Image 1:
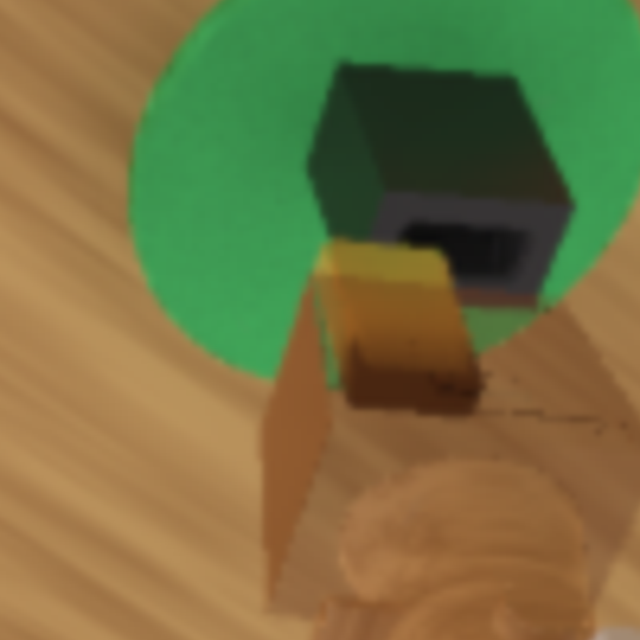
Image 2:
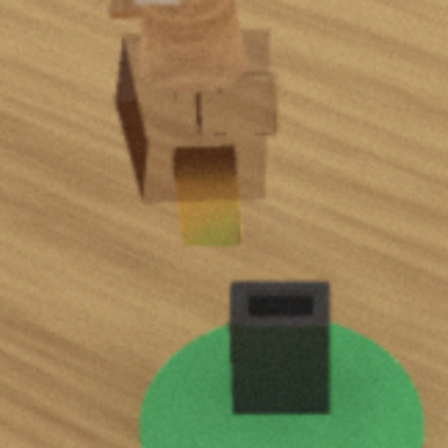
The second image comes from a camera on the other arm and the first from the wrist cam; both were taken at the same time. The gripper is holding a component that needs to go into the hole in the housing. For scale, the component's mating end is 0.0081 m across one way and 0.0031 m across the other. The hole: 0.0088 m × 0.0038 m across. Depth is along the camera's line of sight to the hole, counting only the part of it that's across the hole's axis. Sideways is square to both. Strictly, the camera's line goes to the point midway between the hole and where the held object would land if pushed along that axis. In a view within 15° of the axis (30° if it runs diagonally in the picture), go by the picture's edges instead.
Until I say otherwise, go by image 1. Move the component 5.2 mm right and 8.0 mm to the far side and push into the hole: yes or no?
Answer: No. Swing the component's tail end 3 degrees to the far side, pivoting on its tip. Then make that move, and push it straight in.
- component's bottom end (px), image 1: (377, 264)
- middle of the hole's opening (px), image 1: (460, 253)
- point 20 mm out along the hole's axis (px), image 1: (528, 424)
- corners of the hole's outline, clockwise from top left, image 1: (407, 224), (531, 233), (512, 281), (391, 272)
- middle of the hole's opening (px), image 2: (279, 303)
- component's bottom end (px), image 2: (212, 238)
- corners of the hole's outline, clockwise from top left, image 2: (247, 293), (312, 293), (312, 313), (246, 313)
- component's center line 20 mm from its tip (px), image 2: (200, 123)
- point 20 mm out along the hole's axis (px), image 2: (277, 195)
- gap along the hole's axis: 8.6 mm
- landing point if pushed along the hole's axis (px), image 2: (215, 283)
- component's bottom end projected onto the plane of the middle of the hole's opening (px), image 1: (352, 195)
